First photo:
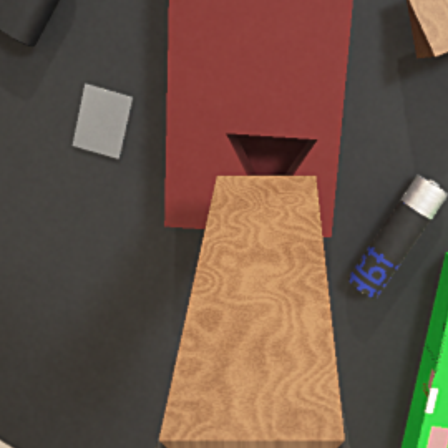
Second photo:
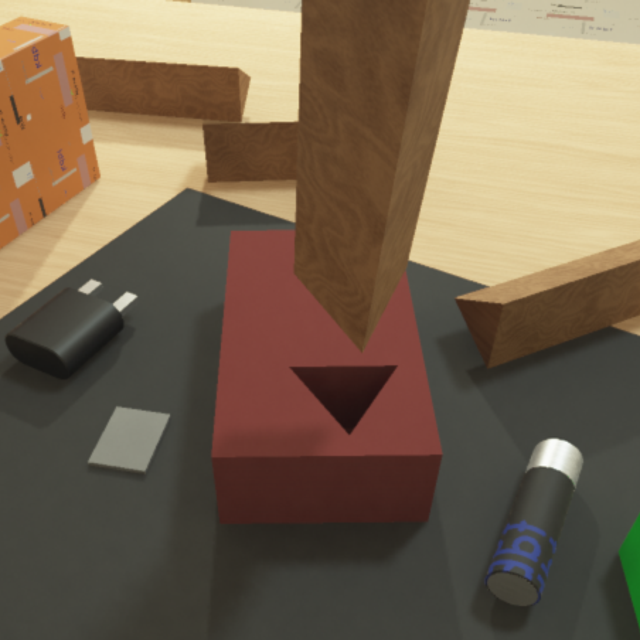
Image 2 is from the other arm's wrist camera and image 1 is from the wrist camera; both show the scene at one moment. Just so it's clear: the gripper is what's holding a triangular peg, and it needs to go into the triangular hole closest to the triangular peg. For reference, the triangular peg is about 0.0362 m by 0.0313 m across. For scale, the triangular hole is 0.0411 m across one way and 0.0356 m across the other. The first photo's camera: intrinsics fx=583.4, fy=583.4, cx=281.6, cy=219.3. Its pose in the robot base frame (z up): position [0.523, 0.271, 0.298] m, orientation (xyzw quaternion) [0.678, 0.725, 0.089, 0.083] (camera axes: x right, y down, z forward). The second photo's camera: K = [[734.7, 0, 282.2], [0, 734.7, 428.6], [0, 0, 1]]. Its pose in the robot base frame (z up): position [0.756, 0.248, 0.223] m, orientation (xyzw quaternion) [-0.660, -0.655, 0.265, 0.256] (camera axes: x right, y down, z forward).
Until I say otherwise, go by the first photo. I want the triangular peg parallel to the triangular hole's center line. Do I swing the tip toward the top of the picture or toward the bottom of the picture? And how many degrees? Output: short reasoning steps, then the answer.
Tip at (266, 200)
50 mm back along its center line: (262, 280)
If it were straight, that would be at (262, 236)
The difference has a component of 45.5 px toward the bottom of the picture
At about 3.21 px/mm, that's 45.5 / 3.21 = 14.2 mm
Its tail end leans asin(14.2 / 50) = 16° that way, so its tip points toward the top of the picture
Final answer: 16° down
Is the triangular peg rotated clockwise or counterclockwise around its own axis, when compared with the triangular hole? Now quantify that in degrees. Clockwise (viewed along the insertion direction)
4° counterclockwise
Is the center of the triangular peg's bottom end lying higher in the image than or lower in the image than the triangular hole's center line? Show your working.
Tip at (266, 200), triangular hole at (270, 162)
Gap along the axis ≈ 46.2 mm
Pushed straight in, it lands at (269, 179)
Its miss has a component of 16.3 px toward the bottom of the picture
Scale that way ≈ 2.2 px/mm
Offset = 16.3 / 2.2 = 7.4 mm
Final answer: Lower
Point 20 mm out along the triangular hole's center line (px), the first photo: (269, 169)
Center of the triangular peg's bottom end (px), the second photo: (354, 296)
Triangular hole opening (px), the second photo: (345, 387)
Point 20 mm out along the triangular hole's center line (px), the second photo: (348, 345)
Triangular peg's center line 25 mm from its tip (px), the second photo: (362, 242)
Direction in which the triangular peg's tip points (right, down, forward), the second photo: [0.00, 0.45, 0.89]
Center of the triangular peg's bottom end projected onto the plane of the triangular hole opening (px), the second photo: (347, 402)
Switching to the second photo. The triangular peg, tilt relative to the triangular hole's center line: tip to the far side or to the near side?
Far side
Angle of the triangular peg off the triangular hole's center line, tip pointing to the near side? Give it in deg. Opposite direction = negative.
-16
